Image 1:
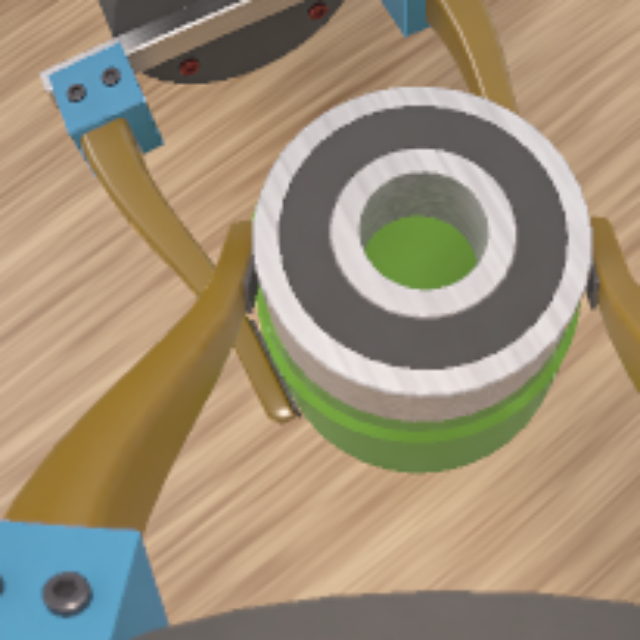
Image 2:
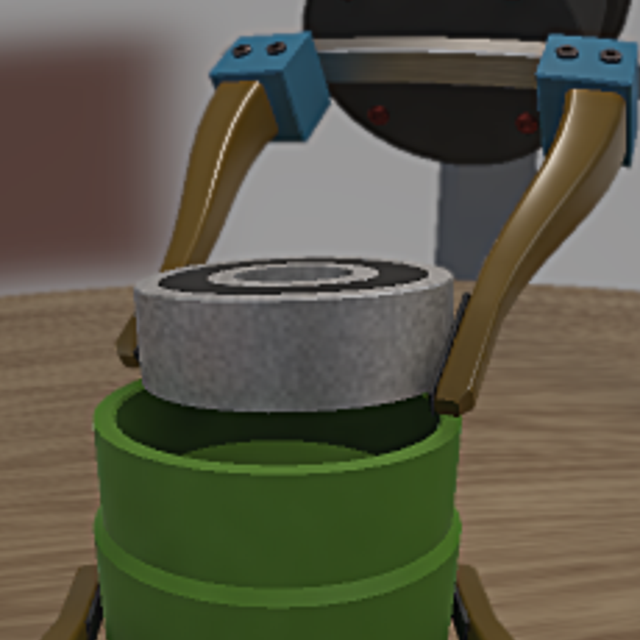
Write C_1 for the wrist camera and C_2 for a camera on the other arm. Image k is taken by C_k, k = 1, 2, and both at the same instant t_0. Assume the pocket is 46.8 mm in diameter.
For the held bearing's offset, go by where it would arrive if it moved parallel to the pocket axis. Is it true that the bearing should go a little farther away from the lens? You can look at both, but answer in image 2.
No

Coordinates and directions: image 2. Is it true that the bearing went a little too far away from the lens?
Yes

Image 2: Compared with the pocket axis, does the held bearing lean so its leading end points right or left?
Right

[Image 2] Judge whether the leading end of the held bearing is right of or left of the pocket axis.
Right

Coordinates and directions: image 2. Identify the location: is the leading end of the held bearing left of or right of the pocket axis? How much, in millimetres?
Right, 3 mm
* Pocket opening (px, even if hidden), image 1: (418, 241)
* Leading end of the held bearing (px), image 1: (419, 269)
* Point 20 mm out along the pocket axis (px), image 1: (417, 181)
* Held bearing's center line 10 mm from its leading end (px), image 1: (422, 241)
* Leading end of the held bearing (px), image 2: (296, 367)
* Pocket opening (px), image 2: (277, 404)
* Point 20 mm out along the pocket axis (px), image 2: (277, 267)
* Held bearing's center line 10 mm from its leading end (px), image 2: (294, 301)
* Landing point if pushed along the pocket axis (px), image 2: (296, 393)
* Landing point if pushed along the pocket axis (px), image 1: (419, 279)
